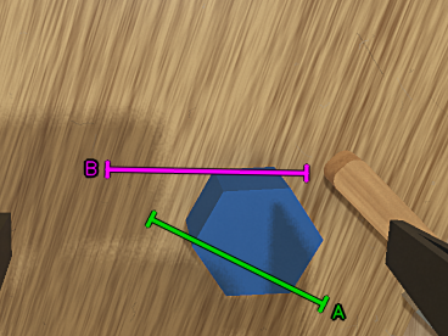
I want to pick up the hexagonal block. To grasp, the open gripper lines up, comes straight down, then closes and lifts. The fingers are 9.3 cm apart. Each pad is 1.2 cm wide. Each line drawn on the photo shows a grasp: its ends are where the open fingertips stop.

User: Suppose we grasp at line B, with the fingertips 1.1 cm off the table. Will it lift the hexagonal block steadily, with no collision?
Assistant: No
